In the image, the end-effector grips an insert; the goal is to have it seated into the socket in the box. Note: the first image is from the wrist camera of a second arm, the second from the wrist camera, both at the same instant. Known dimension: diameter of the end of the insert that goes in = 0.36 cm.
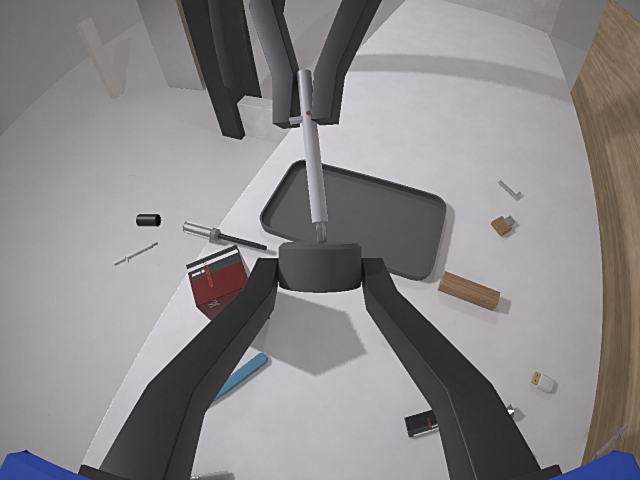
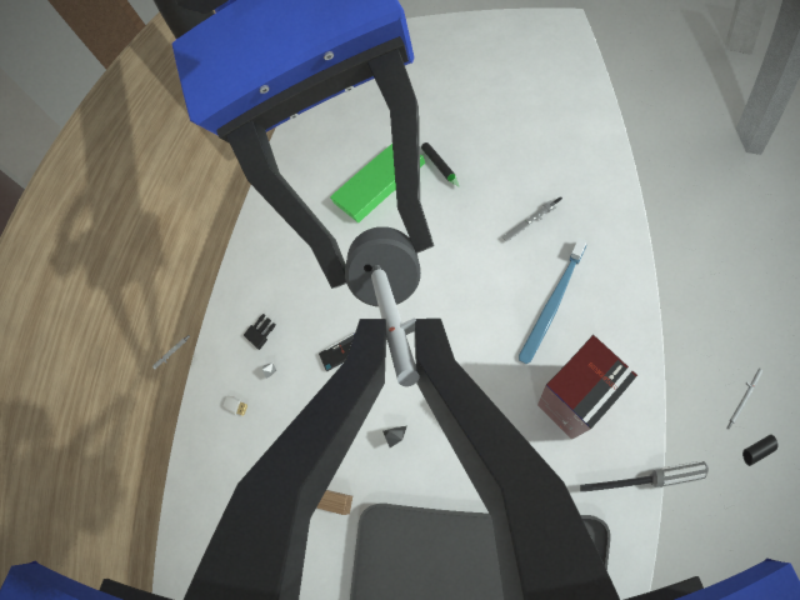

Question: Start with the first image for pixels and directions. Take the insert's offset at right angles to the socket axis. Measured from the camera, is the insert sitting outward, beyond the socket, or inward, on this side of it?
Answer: Outward
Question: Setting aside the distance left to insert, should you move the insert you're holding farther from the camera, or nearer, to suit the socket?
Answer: Nearer
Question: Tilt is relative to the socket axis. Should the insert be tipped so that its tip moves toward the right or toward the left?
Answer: Its tip should move toward the left.
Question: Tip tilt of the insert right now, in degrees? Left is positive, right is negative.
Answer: -6°
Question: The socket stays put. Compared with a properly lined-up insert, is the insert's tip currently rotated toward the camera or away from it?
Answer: The tip is rotated 3° toward the camera.
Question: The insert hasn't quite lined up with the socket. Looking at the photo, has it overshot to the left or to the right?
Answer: It has overshot to the left.
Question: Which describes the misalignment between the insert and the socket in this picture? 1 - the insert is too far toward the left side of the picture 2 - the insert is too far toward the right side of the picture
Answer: 1
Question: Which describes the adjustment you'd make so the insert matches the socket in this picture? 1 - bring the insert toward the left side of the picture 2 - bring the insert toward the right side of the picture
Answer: 2
